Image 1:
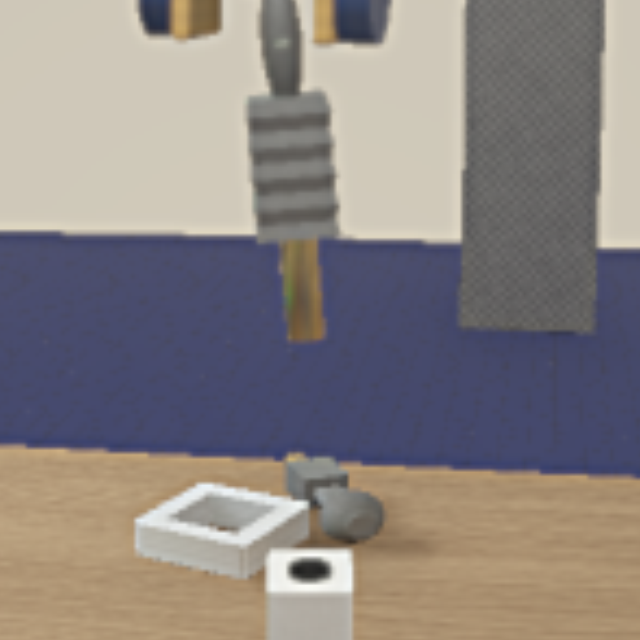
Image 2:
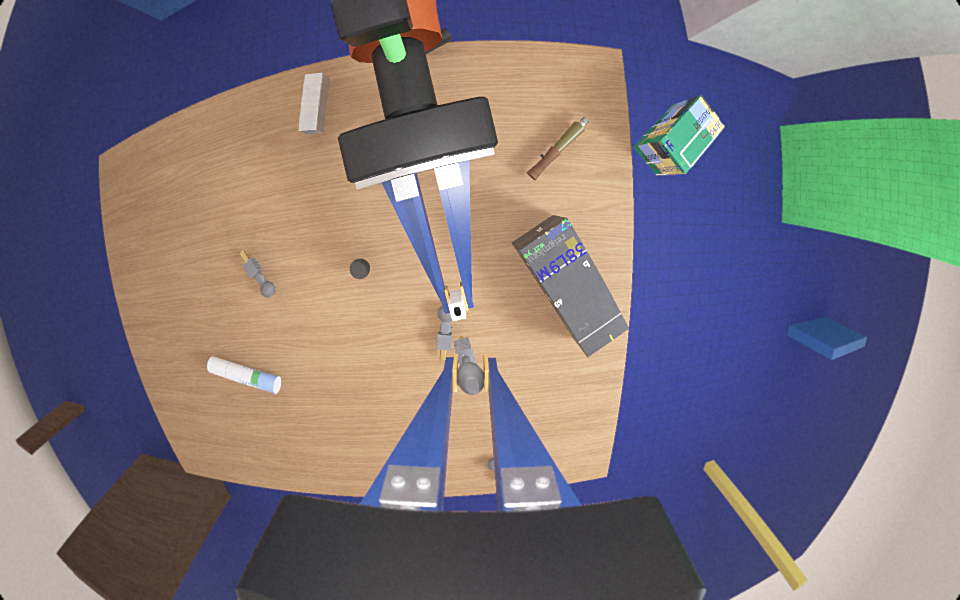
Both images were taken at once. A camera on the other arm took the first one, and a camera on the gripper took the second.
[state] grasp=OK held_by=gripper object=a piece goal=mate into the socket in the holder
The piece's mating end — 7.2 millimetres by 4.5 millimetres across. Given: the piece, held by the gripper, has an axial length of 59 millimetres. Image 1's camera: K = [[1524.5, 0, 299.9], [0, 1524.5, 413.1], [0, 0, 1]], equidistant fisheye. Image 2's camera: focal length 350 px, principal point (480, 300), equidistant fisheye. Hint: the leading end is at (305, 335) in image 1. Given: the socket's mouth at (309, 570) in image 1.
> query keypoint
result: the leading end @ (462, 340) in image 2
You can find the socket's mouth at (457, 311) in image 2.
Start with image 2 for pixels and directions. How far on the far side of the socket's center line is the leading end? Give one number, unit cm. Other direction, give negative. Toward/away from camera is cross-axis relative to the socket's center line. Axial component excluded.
+1.15

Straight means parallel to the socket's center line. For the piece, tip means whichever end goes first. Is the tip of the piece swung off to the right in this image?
No.

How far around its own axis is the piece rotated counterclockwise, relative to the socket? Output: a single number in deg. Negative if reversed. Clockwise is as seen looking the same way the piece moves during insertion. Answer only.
+2.3

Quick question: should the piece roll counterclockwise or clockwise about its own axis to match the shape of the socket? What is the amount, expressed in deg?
2.3 degrees clockwise

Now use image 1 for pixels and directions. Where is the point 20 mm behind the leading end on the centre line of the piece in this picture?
(292, 174)

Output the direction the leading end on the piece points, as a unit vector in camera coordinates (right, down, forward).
[0.08, 0.96, 0.27]

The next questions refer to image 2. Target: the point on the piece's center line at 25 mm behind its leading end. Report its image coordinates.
(465, 357)

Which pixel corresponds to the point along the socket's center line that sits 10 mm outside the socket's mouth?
(457, 316)

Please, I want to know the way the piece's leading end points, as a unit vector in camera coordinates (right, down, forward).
[-0.14, -0.30, 0.94]

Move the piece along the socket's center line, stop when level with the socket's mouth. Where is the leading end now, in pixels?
(461, 326)

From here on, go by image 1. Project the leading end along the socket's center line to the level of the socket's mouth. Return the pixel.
(306, 533)
